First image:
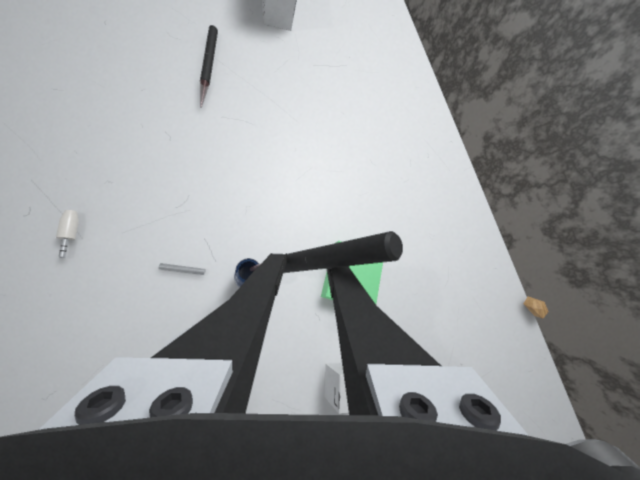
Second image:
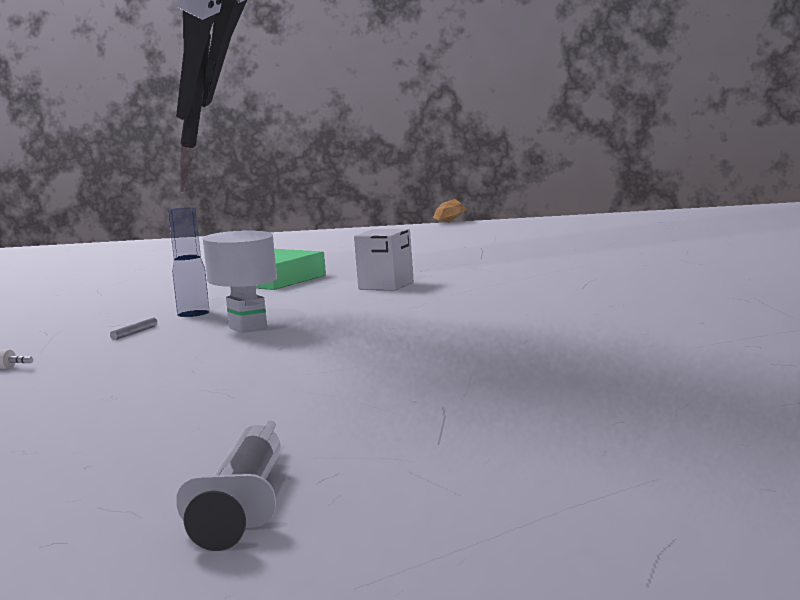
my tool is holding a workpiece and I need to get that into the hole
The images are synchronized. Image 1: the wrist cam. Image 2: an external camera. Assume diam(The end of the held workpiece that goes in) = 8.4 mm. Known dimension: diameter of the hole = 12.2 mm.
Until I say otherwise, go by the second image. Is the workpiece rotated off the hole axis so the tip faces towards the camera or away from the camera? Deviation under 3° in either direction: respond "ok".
Towards
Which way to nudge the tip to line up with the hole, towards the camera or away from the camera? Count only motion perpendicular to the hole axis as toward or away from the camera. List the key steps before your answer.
Tip at [181, 192], hole at [181, 209]
Gap along the axis ≈ 9.5 mm
Pushed straight in, it lands at [183, 208]
Its miss has a component of 0.2 px away from the camera
Scale that way ≈ 0.19 px/mm
Offset = 0.2 / 0.19 = 1.1 mm
Answer: Towards
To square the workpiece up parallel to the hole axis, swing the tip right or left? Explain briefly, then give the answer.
Tip at [181, 192]
50 mm back along its center line: [193, 109]
If it were straight, that would be at [172, 105]
The difference has a component of 20.6 px right
At about 1.75 px/mm, that's 20.6 / 1.75 = 11.8 mm
Its upper end leans asin(11.8 / 50) = 14° that way, so its tip points left
Answer: Right
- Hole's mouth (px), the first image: [248, 270]
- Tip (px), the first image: [251, 269]
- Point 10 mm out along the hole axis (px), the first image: [248, 268]
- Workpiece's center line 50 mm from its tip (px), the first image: [300, 261]
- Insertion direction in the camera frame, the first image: [-0.30, 0.22, 0.93]
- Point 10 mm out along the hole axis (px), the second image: [179, 191]
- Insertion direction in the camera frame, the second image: [0.07, 0.98, 0.20]
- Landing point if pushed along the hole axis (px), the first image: [250, 270]
